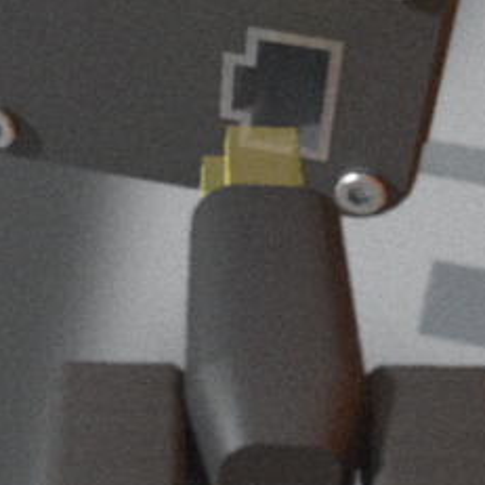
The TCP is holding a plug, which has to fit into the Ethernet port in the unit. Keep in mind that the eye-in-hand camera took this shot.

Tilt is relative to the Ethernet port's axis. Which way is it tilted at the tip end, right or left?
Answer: left
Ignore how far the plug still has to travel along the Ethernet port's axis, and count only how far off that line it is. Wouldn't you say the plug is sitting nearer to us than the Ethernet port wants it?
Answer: No
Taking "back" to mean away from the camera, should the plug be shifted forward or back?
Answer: forward
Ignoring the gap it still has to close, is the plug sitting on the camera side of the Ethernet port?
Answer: No
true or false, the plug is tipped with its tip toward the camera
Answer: false
